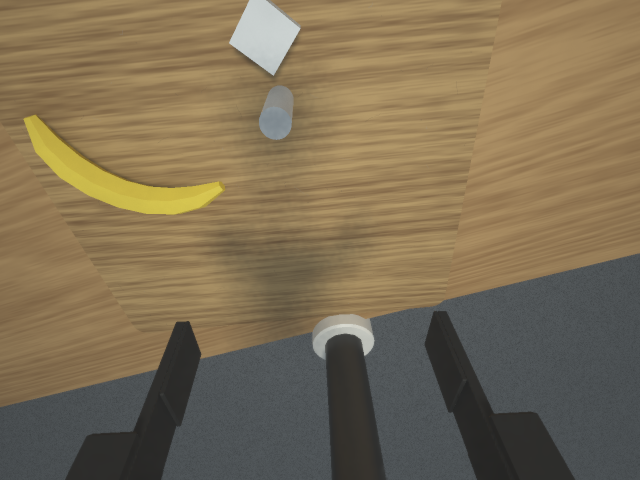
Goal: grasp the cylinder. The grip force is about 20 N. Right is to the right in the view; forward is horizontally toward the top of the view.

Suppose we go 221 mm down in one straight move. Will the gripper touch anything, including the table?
No
